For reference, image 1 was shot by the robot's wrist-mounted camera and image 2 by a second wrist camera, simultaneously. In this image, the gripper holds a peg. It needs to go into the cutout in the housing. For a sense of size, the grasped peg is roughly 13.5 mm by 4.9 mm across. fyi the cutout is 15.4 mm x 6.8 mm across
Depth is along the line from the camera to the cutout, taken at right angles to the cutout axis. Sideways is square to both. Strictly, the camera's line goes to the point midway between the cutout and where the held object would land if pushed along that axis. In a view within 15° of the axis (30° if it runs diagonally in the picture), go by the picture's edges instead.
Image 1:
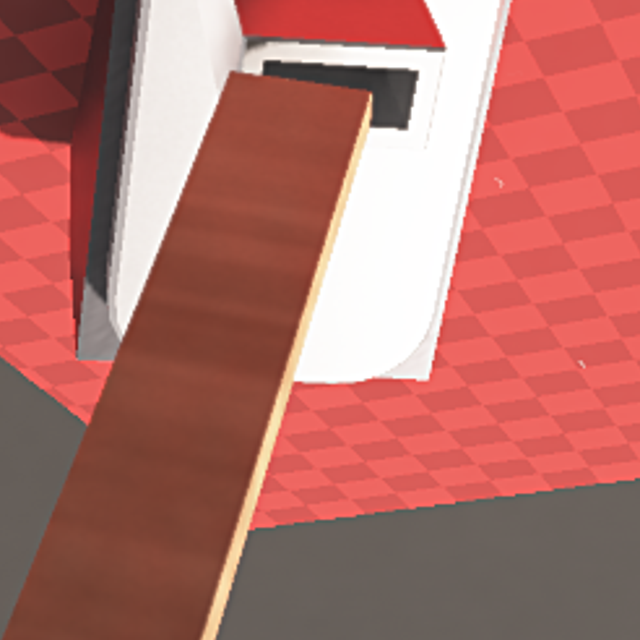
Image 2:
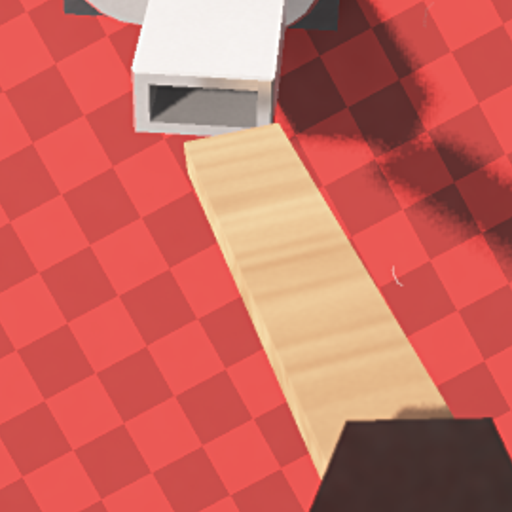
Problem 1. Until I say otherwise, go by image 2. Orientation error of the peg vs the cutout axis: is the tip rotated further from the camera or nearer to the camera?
further

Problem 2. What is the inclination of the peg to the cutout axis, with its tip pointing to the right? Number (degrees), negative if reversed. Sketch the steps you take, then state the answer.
Tip at (233, 147)
50 mm back along its center line: (336, 349)
If it were straight, that would be at (191, 434)
The difference has a component of 127.2 px to the right
At about 9.04 px/mm, that's 127.2 / 9.04 = 14.1 mm
Its back end leans asin(14.1 / 50) = 16° that way, so its tip points to the left
Answer: -16

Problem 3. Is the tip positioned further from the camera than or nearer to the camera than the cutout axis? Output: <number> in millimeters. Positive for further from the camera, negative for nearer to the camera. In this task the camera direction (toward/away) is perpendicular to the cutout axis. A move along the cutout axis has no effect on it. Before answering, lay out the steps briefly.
Image 2: tip at (233, 147), cutout at (203, 106)
Image 1: tip at (299, 101), cutout at (336, 95)
Let g be the gap along the axis, d the offset away from image 2's camera, and s the offset to the right in image 2
s ≈ 5.1 mm
In image 2 it looks 5.0 mm out along the axis: 0.63 g + 0.78 d - 0.02 s = 5.0
In image 1 it looks -0.6 mm out along the axis: 0.48 g - 0.74 d - 0.47 s = -0.6
Solving: g = 6.2 mm, d = 1.6 mm
Answer: 1.6

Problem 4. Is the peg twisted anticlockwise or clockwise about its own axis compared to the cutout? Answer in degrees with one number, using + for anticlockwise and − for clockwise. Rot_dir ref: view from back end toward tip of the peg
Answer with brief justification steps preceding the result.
Across its tip, its midline runs from (185, 157) to (279, 138)
Matched to the cutout, that would run from (185, 153) to (280, 142)
So it's rolled about 6° anticlockwise
Answer: 6

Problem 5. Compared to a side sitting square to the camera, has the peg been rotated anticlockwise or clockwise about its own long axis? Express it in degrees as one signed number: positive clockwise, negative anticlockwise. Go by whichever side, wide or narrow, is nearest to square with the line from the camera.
18
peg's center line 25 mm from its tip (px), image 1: (237, 276)
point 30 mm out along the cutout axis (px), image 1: (391, 257)
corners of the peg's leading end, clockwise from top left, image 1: (230, 70), (372, 91), (369, 132), (229, 110)
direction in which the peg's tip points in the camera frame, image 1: [0.33, -0.63, 0.70]
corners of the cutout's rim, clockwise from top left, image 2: (148, 84), (257, 91), (256, 128), (149, 121)
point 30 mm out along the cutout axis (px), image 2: (176, 254)
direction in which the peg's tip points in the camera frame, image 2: [-0.30, -0.38, 0.87]
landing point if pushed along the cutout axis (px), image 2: (237, 120)
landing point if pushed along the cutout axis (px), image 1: (290, 72)

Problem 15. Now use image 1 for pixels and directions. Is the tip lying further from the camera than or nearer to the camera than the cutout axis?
nearer
